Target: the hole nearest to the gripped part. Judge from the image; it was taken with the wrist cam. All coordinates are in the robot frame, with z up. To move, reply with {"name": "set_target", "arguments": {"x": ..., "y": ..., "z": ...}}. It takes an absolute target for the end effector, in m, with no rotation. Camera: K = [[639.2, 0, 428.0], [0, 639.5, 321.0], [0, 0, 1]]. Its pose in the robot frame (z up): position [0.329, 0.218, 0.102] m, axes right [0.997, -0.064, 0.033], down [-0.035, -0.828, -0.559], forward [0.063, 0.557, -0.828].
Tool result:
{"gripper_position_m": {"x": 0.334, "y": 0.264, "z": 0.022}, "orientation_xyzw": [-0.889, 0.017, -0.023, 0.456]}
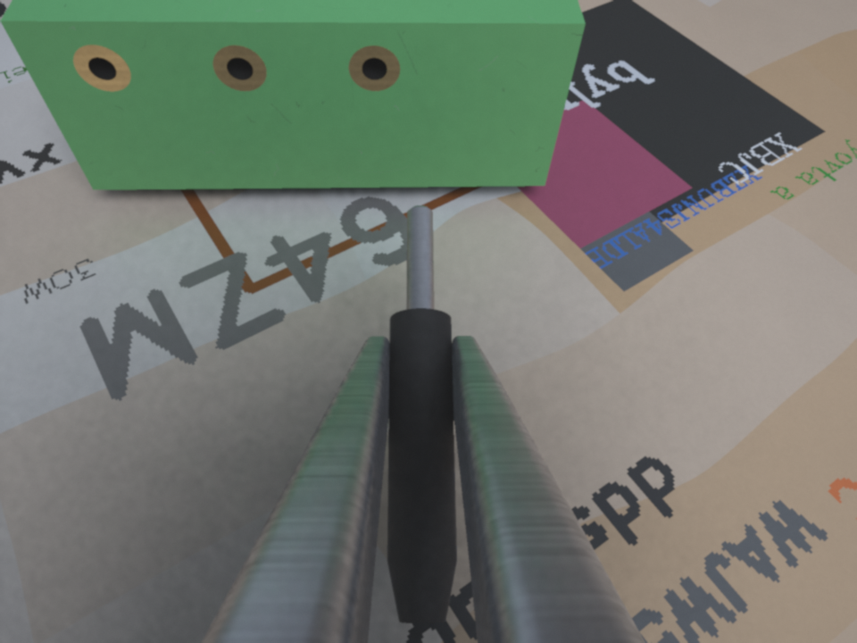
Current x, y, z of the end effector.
{"x": 0.334, "y": 0.264, "z": 0.022}
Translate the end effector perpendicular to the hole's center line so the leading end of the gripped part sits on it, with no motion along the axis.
{"name": "set_target", "arguments": {"x": 0.327, "y": 0.264, "z": 0.026}}
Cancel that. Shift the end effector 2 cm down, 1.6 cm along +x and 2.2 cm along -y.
{"name": "set_target", "arguments": {"x": 0.350, "y": 0.242, "z": 0.002}}
